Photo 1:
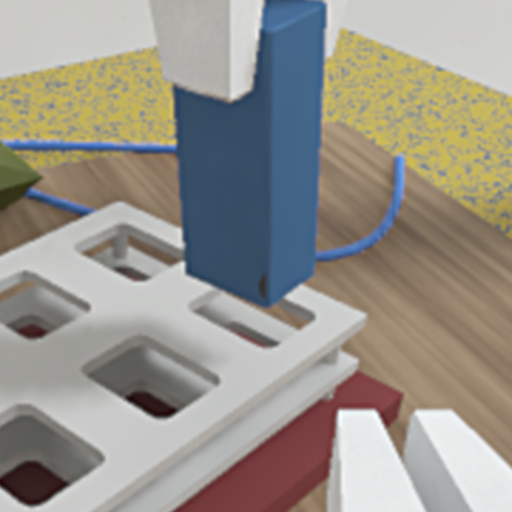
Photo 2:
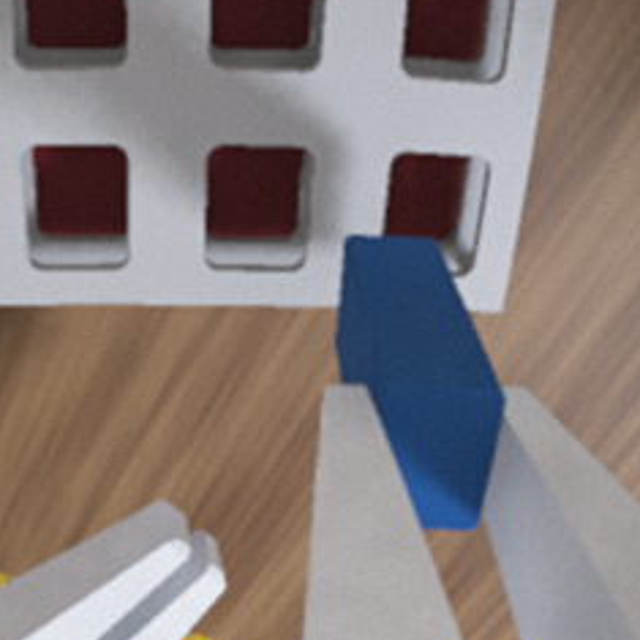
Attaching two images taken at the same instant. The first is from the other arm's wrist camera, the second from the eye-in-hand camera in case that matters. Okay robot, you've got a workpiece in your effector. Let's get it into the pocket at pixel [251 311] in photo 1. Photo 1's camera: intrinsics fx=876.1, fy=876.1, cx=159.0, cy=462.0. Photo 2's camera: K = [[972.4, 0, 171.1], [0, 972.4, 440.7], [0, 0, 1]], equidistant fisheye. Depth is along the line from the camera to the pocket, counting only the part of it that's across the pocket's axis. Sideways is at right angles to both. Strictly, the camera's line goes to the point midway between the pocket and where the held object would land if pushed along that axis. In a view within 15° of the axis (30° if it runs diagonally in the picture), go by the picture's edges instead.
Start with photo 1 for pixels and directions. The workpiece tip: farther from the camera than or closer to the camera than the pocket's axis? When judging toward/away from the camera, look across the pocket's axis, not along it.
closer
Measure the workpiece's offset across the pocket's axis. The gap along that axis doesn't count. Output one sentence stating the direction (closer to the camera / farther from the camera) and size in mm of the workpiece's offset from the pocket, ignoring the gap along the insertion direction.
The workpiece is 15.9 mm closer to the camera.
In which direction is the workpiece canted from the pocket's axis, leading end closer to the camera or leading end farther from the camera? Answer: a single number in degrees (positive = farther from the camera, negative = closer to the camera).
1
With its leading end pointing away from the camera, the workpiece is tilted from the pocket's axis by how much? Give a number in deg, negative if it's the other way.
1
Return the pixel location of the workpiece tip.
[249, 274]
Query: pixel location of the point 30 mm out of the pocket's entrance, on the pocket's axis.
[260, 202]
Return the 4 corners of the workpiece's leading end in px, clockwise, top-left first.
[184, 274], [232, 242], [315, 274], [267, 309]
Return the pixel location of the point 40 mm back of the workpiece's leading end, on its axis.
[247, 99]
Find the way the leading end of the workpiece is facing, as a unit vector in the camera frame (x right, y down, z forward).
[0.08, 0.72, 0.69]
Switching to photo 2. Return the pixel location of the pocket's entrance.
[434, 216]
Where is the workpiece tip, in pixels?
[385, 294]
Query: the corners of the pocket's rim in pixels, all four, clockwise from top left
[391, 150], [493, 156], [472, 278], [376, 274]
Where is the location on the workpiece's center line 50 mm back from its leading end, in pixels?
[425, 436]
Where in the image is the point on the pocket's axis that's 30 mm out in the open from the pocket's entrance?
[471, 282]
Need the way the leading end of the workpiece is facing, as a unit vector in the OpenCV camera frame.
[0.07, -0.56, 0.83]
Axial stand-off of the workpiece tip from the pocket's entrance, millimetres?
20.2 mm
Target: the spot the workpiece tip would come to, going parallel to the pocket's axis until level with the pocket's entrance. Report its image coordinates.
[367, 249]
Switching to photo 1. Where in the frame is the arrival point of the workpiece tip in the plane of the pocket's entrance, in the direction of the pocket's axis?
[243, 346]
